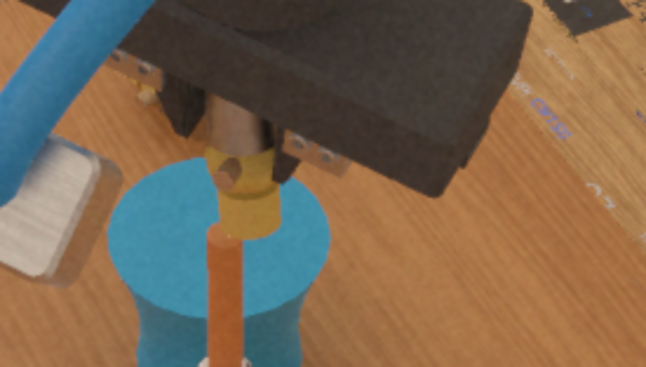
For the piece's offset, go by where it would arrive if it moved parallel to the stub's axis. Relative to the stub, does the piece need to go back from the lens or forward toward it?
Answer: Back from the lens, 8.4 mm.
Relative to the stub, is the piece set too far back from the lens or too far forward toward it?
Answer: Too far forward toward the lens, 8.4 mm.
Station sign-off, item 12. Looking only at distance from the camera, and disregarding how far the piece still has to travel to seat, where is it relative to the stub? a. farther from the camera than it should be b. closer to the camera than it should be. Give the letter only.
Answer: b
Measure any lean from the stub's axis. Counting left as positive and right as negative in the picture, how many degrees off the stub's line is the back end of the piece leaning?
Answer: 4°
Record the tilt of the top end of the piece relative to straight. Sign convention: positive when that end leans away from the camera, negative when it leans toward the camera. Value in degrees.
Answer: 12°
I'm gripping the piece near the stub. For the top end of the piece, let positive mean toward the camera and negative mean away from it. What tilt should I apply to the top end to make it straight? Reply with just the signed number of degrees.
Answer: 12
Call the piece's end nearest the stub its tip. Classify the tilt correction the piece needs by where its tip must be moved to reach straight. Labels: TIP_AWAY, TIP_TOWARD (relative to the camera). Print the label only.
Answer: TIP_AWAY
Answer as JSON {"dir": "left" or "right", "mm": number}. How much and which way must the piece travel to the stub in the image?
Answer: {"dir": "left", "mm": 7.1}
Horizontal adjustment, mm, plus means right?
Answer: -7.1 mm
